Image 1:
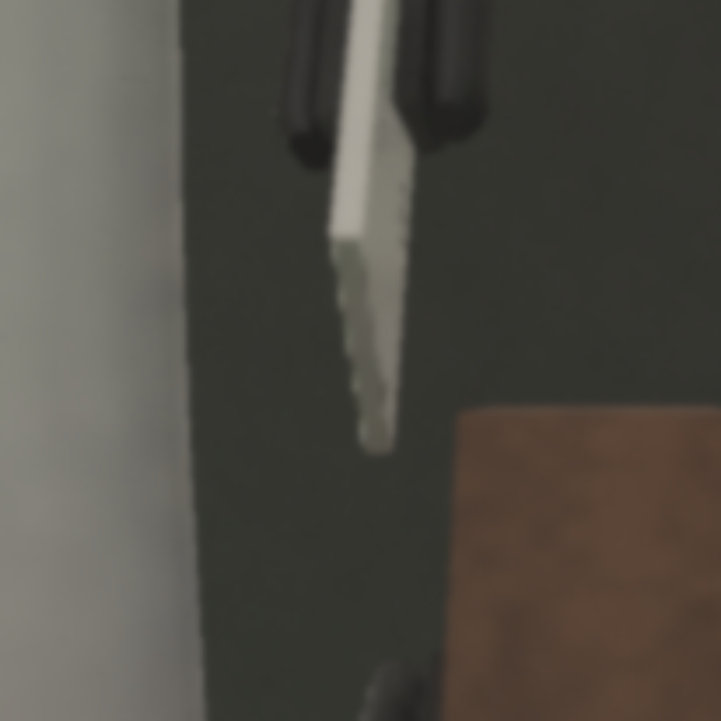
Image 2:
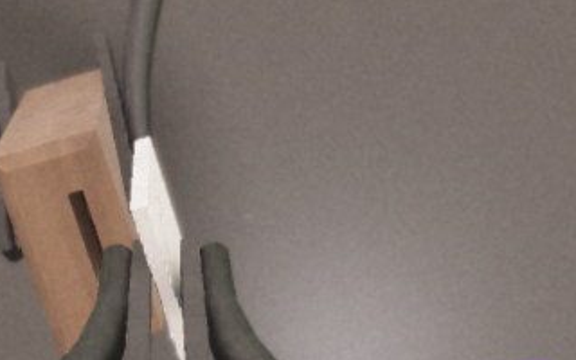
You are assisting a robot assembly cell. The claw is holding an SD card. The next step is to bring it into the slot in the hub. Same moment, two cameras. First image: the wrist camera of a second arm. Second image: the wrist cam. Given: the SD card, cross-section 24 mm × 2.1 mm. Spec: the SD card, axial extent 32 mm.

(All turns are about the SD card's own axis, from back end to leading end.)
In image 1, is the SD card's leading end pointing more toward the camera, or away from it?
toward
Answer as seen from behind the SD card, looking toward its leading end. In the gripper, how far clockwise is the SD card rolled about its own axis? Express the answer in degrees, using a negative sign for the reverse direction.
-16
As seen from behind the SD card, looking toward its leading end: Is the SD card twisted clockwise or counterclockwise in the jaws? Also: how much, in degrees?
counterclockwise, 16 degrees
